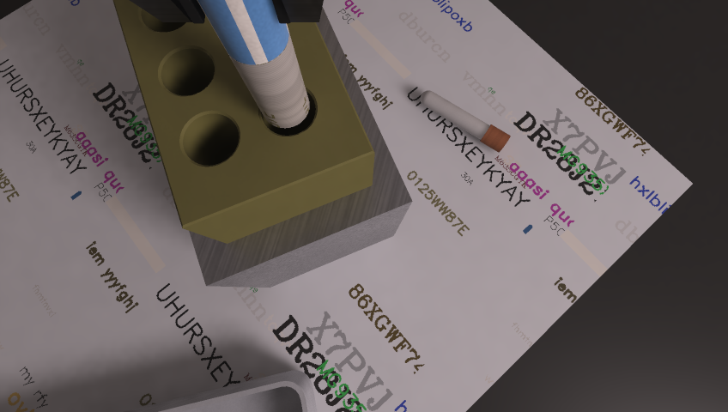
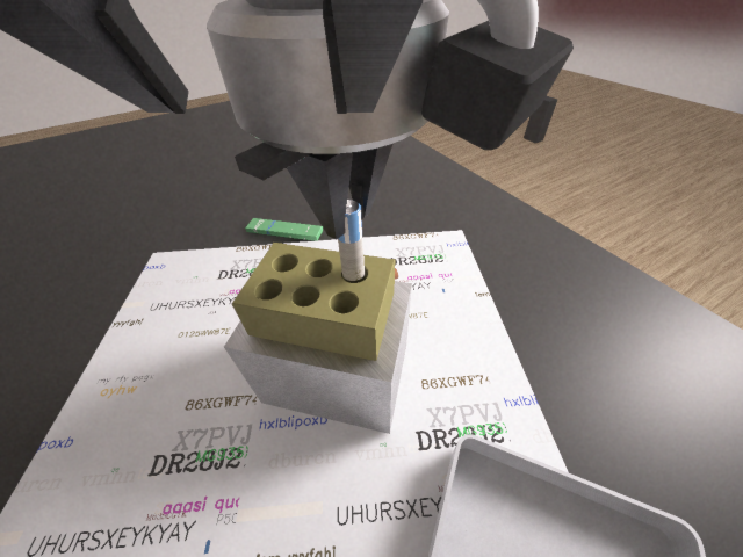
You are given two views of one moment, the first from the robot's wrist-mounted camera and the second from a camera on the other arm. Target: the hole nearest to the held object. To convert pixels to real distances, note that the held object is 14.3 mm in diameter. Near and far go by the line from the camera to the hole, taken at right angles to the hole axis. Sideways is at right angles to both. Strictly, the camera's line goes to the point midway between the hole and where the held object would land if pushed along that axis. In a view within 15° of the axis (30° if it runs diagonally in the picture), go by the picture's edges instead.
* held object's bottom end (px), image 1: (286, 106)
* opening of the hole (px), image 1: (287, 109)
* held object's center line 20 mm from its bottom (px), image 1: (268, 65)
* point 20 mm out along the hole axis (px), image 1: (271, 68)
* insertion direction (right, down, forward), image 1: [0.00, 0.23, 0.97]
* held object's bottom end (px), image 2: (353, 273)
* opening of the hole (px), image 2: (354, 273)
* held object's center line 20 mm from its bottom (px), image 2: (351, 249)
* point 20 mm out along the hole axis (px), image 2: (352, 249)
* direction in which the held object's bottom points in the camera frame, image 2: [0.03, 0.69, 0.72]
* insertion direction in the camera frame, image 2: [0.03, 0.69, 0.72]
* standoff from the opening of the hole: 0.2 mm
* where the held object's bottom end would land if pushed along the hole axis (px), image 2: (353, 273)
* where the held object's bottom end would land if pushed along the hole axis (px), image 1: (286, 107)
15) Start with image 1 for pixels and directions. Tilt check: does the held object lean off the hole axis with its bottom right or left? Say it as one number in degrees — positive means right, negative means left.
0
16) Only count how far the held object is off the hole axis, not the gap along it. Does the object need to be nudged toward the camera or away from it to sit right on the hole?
Toward it
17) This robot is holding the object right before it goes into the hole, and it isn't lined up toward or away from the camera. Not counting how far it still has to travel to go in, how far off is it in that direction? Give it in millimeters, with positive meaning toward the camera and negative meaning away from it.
-0.9 mm
